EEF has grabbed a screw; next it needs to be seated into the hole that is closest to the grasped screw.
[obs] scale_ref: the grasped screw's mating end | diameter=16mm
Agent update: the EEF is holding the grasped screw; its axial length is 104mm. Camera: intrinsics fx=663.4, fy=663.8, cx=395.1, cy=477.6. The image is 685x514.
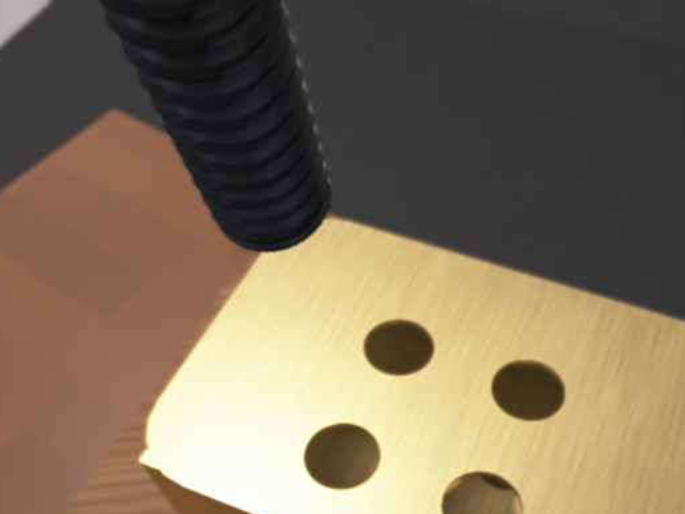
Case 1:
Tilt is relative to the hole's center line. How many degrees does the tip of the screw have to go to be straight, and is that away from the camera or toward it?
12°, toward the camera
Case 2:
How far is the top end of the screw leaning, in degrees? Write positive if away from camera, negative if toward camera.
-12°
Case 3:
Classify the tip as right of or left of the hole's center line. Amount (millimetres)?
4 mm left
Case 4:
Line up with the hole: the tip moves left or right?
right
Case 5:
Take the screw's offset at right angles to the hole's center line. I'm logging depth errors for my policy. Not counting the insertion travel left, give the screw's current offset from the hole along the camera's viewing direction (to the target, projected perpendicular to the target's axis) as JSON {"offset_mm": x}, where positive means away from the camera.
{"offset_mm": 1}
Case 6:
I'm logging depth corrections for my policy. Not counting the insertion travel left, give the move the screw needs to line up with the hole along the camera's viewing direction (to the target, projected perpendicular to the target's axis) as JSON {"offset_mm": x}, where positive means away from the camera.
{"offset_mm": -1}
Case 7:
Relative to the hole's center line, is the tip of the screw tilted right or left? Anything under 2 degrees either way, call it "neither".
right
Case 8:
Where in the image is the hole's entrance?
[342, 455]
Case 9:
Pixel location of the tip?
[273, 202]
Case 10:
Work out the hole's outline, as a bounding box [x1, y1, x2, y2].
[302, 422, 381, 490]
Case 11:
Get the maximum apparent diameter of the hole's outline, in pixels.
79
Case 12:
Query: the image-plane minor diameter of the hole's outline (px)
68
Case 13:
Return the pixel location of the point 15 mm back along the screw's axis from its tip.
[237, 112]
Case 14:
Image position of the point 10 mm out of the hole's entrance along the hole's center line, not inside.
[338, 431]
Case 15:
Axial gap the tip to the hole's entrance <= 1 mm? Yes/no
no
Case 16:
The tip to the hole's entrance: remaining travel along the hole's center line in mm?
66 mm
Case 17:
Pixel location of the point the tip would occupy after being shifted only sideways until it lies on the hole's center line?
[304, 206]
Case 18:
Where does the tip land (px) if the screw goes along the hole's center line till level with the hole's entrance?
[323, 452]
